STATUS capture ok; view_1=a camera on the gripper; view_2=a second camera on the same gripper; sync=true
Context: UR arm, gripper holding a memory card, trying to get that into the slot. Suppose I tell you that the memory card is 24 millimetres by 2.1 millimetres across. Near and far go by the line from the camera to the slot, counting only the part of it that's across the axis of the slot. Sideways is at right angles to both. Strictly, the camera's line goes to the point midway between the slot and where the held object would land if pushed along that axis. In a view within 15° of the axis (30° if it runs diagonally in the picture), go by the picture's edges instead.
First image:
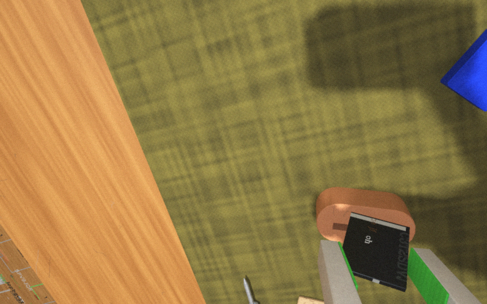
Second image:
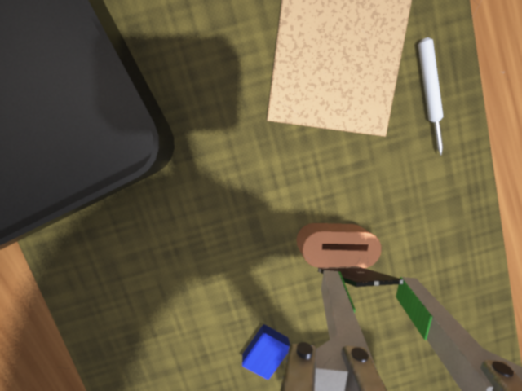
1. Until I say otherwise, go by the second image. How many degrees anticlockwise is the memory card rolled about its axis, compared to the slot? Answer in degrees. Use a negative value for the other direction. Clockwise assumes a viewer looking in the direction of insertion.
-1
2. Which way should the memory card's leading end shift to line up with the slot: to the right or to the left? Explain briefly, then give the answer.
Leading end at (338,268), slot at (345,247)
Gap along the axis ≈ 6.4 mm
Pushed straight in, it lands at (334,264)
Its miss has a component of 10.3 px to the left
Scale that way ≈ 1.79 px/mm
Offset = 10.3 / 1.79 = 5.8 mm
=> right
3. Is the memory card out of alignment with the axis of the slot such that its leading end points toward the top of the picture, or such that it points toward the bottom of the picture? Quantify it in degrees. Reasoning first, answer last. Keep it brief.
Leading end at (338,268)
30 mm back along its center line: (377,282)
If it were straight, that would be at (361,297)
The difference has a component of 13.5 px toward the top of the picture
At about 2.19 px/mm, that's 13.5 / 2.19 = 6.2 mm
Its back end leans asin(6.2 / 30) = 12° that way, so its leading end points toward the bottom of the picture
=> down, 12°
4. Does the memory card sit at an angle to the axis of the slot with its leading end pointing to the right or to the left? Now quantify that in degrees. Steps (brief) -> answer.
Leading end at (338,268)
30 mm back along its center line: (377,282)
If it were straight, that would be at (361,297)
The difference has a component of 16.3 px to the right
At about 2.29 px/mm, that's 16.3 / 2.29 = 7.1 mm
Its back end leans asin(7.1 / 30) = 14° that way, so its leading end points to the left
=> left, 14°
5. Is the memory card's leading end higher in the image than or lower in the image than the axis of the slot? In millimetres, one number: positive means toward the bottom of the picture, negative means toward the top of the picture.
+9.7
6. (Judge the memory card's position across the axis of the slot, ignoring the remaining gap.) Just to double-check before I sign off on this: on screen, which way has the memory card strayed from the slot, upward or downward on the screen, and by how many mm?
Downward, 9.7 mm
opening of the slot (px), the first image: (361,229)
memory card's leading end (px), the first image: (379,220)
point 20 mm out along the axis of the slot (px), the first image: (367,257)
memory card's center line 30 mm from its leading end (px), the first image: (370,274)
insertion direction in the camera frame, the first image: [0.19, -0.36, 0.91]
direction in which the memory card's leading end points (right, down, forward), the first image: [0.41, -0.52, 0.75]
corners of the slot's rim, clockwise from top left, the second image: (322,243), (368,244), (367,250), (322,249)
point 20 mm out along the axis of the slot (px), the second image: (360,261)
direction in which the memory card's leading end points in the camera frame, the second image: [-0.29, 0.05, 0.96]
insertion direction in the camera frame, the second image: [-0.05, -0.16, 0.98]
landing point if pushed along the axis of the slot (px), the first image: (376,213)
